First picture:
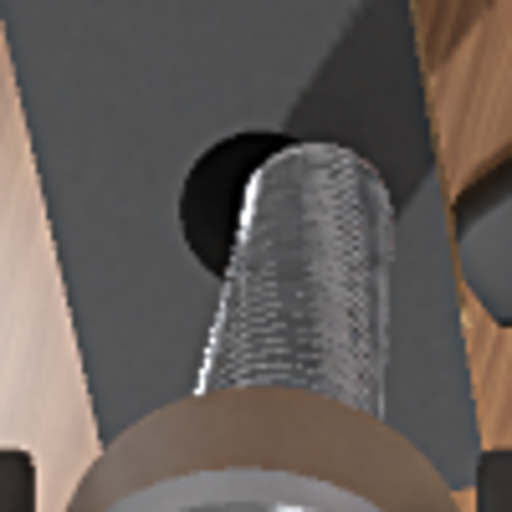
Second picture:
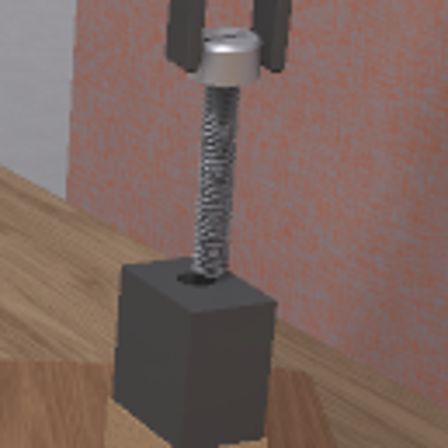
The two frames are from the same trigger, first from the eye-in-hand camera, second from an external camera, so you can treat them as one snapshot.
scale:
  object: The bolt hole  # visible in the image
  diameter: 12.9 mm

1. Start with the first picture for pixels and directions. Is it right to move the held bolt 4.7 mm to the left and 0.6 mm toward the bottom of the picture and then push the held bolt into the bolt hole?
No. Swing the held bolt's rear end 2.5° to the right and 3.4° toward the top of the picture, pivoting on its tip. Then make that move, and slide it straight in.
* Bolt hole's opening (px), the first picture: (260, 211)
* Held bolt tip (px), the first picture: (318, 213)
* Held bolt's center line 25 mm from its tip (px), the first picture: (302, 323)
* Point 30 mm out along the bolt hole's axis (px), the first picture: (250, 319)
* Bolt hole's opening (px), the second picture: (196, 279)
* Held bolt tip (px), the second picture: (210, 269)
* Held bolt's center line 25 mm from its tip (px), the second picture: (214, 197)
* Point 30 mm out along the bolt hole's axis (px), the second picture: (204, 190)
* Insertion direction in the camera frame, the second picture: [-0.04, 0.89, 0.45]
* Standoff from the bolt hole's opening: 2.9 mm
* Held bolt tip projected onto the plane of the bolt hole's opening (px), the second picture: (209, 278)
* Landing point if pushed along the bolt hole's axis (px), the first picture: (318, 204)
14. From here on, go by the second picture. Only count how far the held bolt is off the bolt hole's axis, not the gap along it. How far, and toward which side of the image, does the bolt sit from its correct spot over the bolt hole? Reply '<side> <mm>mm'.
right 4.2mm
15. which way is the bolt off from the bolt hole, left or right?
right
